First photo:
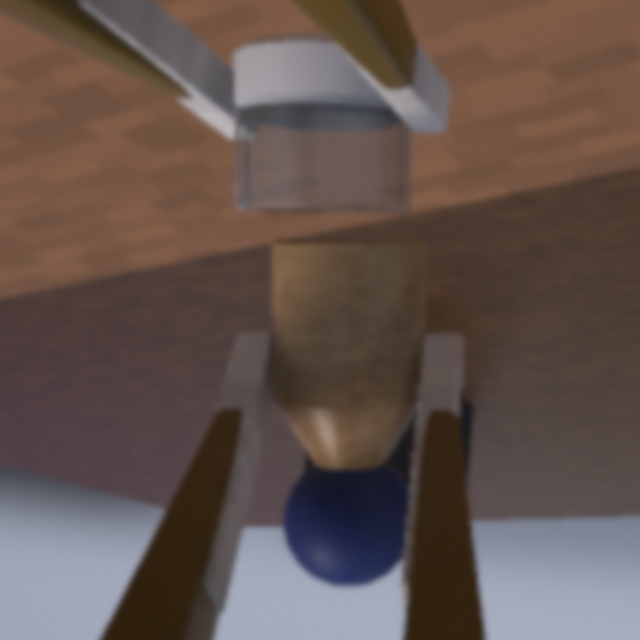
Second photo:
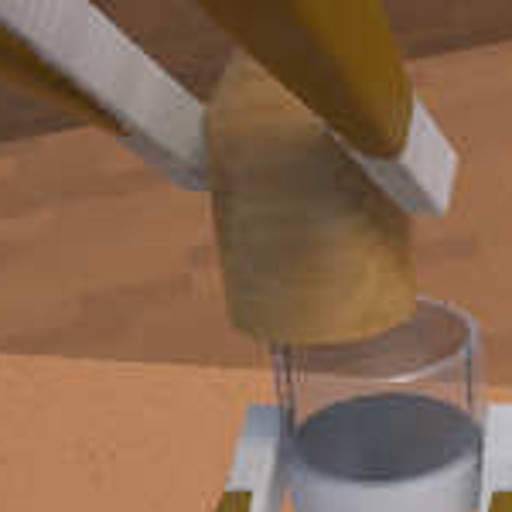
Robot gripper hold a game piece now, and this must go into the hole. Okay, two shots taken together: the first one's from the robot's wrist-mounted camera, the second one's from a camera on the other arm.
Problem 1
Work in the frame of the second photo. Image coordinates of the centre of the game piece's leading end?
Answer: (323, 310)

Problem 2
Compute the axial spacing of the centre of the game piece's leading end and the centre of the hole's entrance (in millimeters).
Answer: 4.6 mm

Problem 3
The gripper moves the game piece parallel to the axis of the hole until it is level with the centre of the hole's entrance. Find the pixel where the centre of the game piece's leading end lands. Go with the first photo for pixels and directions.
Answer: (349, 209)

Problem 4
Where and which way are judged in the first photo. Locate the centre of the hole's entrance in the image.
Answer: (324, 210)

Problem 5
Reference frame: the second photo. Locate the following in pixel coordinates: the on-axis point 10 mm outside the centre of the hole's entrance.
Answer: (371, 258)

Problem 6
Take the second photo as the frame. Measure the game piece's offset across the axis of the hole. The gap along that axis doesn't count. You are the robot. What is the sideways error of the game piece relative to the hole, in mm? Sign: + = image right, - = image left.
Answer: -6.2 mm

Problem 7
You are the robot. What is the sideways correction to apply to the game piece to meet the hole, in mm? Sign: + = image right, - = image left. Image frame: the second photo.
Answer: +6.2 mm

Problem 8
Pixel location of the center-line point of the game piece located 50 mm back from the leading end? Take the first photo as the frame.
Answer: (350, 571)

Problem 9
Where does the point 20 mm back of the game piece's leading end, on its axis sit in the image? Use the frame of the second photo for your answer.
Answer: (307, 146)

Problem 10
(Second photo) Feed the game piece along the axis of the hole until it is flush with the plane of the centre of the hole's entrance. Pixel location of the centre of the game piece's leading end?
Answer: (326, 344)

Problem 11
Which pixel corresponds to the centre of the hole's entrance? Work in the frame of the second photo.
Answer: (377, 334)

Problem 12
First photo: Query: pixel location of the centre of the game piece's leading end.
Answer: (350, 240)

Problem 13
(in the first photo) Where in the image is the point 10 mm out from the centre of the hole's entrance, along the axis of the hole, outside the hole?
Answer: (324, 276)

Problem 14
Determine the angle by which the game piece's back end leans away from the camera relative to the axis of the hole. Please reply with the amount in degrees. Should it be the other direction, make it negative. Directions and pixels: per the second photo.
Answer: 0

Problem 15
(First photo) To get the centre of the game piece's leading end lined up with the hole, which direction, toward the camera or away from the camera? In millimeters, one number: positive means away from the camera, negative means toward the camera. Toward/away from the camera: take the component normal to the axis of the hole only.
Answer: 5.3

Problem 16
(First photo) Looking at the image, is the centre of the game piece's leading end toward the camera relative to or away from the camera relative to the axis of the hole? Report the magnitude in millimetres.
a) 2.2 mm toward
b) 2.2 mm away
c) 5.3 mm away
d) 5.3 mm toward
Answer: d
